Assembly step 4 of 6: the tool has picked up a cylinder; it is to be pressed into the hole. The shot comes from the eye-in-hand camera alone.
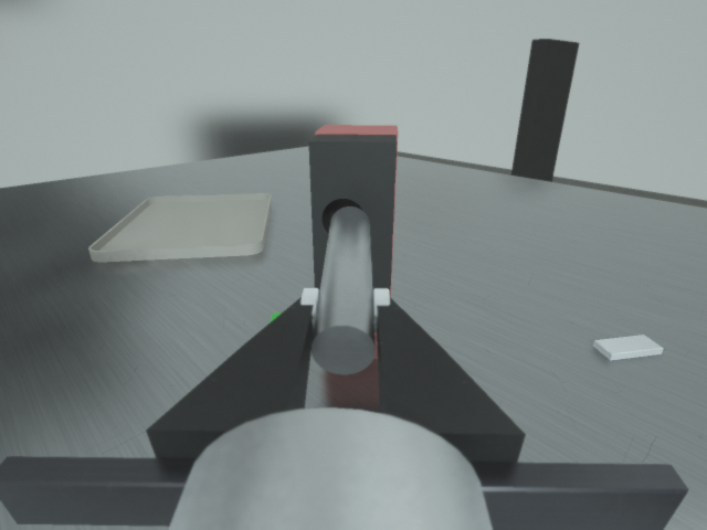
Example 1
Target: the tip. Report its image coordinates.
(350, 224)
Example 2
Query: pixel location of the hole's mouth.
(343, 219)
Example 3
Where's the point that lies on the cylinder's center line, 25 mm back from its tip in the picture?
(348, 249)
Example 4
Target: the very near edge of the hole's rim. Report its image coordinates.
(349, 199)
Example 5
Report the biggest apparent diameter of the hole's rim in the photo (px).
44
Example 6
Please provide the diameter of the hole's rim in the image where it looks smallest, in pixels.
41
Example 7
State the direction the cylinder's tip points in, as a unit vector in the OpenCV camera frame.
[0.02, -0.50, 0.87]
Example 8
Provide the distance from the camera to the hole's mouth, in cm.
21.3 cm
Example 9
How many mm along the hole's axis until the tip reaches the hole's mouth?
14.9 mm
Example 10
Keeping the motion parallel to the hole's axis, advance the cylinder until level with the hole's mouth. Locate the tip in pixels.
(352, 215)
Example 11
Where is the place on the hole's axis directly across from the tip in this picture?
(340, 229)
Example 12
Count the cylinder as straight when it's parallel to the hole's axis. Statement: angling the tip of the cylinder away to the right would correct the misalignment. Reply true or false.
true
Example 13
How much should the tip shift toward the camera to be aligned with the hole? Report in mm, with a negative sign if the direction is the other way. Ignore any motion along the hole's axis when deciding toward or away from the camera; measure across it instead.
-3.7
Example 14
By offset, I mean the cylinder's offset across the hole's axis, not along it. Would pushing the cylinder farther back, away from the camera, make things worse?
No
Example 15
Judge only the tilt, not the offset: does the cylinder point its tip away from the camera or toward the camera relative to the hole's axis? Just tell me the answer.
Toward
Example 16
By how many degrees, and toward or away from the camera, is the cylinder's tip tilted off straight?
4 degrees, toward the camera.
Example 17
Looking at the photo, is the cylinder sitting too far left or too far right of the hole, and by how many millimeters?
Too far right, 3.8 mm
